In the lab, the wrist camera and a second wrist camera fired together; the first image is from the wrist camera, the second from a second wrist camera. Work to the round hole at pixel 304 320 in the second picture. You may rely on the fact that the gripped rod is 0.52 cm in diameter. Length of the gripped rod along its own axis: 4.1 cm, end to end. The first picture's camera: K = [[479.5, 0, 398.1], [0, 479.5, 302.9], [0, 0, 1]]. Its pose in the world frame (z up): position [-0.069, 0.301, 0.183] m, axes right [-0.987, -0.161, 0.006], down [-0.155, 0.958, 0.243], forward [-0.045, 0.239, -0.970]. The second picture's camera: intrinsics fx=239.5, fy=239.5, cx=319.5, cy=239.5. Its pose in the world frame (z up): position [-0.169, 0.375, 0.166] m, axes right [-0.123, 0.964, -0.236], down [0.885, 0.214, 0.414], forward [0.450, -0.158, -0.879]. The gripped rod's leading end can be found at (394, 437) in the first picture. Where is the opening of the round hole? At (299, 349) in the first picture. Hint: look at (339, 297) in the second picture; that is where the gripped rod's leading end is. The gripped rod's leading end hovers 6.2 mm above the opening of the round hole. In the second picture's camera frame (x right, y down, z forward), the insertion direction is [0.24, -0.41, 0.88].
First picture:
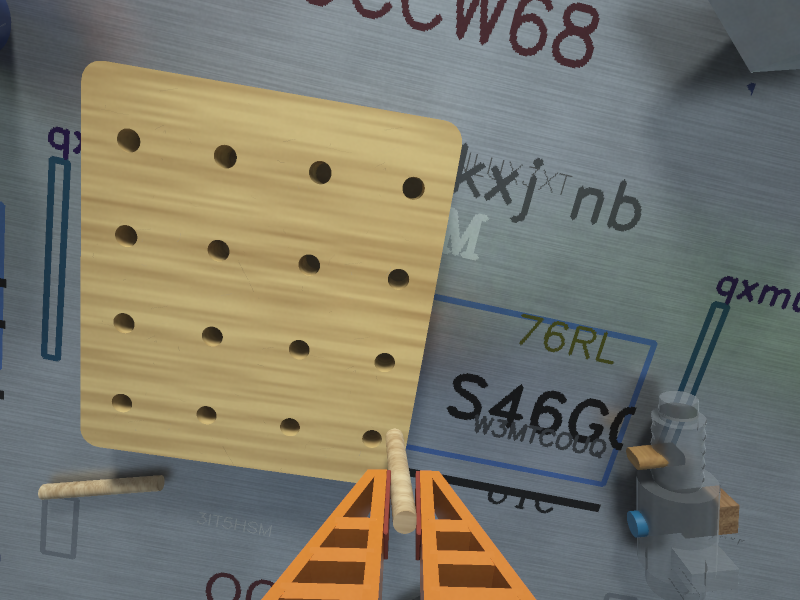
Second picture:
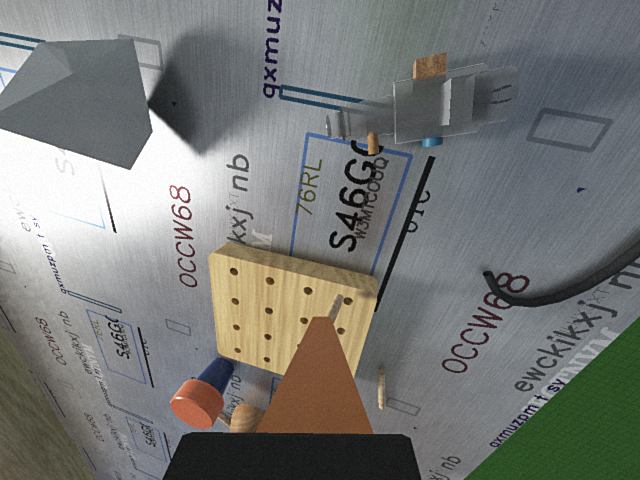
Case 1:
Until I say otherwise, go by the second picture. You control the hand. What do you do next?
Tilt the gripped rod's tail end 6° right, pivoting on its tip. Move the gripped rod 16 mm left and 33 mm away from the camera. Then push it straight in.
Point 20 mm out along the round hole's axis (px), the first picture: (283, 376)
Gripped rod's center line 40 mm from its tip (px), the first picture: (405, 519)
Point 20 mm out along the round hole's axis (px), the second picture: (294, 345)
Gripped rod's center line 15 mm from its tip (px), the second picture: (332, 314)
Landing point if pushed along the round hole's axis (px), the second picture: (341, 291)
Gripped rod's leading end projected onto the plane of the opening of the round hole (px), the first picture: (394, 426)
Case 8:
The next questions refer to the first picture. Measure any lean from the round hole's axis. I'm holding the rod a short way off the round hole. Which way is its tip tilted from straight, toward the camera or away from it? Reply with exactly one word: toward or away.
away
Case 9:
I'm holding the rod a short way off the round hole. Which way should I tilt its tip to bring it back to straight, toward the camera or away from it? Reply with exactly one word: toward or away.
toward
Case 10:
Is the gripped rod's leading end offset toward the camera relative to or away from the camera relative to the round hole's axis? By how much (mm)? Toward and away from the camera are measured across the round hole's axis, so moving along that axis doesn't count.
Away, 17 mm
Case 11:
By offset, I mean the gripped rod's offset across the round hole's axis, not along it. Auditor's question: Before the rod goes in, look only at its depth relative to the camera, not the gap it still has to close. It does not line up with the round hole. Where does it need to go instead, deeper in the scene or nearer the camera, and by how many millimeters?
Nearer the camera, 17 mm
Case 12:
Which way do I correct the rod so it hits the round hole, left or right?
left
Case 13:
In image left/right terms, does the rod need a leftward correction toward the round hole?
Yes
